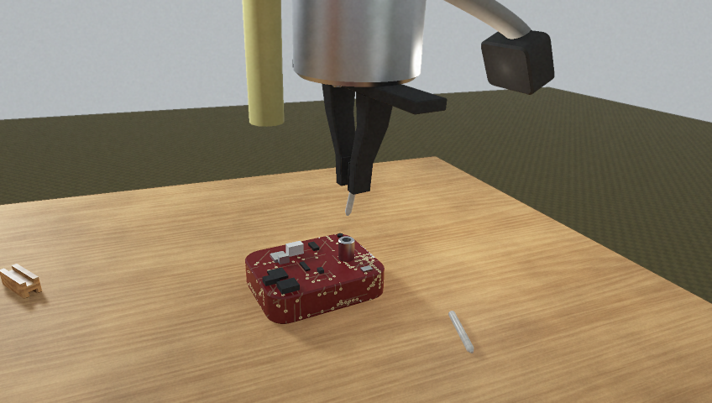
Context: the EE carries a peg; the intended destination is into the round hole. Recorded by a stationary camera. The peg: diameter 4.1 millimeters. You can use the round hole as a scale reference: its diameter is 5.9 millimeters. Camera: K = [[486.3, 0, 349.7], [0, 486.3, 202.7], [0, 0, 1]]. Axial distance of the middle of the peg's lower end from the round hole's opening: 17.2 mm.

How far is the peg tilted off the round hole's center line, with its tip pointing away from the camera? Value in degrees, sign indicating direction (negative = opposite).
-27
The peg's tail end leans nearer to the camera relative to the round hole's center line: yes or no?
no
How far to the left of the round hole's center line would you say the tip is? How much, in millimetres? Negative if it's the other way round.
0
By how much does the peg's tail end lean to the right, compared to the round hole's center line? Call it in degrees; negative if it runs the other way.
12
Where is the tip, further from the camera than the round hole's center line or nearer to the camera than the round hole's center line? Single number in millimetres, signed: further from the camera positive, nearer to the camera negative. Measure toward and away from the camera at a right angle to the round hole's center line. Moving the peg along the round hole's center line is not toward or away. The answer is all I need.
-2
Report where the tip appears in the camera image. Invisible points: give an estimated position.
(347,215)
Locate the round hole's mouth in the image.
(346,239)
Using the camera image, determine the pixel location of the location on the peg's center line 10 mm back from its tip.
(350,199)
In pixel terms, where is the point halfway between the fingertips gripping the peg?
(352,186)
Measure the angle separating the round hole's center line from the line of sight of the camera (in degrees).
63 degrees
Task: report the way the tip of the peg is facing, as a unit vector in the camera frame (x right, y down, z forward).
[-0.22, 0.97, -0.07]
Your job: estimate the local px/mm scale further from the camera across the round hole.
0.7
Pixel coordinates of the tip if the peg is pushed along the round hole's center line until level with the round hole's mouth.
(346,240)
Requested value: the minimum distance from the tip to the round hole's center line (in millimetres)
2 mm
